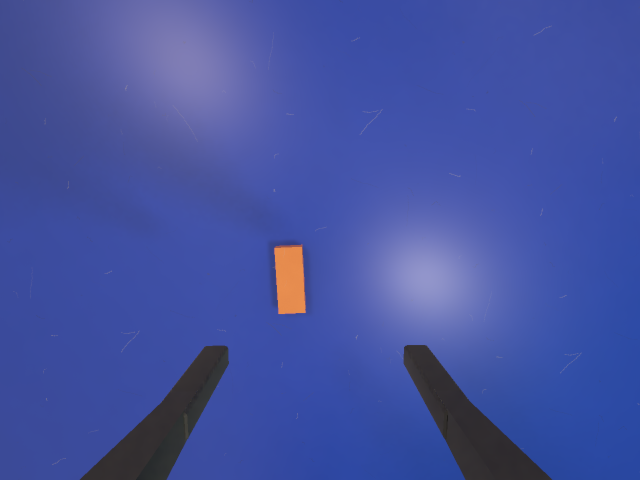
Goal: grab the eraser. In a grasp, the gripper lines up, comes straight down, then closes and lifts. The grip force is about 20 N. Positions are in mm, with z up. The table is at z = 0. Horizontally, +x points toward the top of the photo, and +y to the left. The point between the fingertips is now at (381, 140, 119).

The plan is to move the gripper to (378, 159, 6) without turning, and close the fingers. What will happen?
It's held firmly, and lifts cleanly.

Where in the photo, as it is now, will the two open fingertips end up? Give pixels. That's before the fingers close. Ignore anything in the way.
(249, 281) and (334, 281)

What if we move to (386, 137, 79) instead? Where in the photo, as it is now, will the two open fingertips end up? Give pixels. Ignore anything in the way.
(259, 305) and (387, 305)

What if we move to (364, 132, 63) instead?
(274, 332) and (388, 332)

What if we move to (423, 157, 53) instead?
(231, 226) and (343, 226)

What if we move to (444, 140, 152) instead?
(175, 171) and (454, 172)

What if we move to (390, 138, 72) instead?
(259, 292) and (381, 292)

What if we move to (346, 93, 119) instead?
(356, 441) and (522, 440)

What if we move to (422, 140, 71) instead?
(253, 232) and (378, 232)
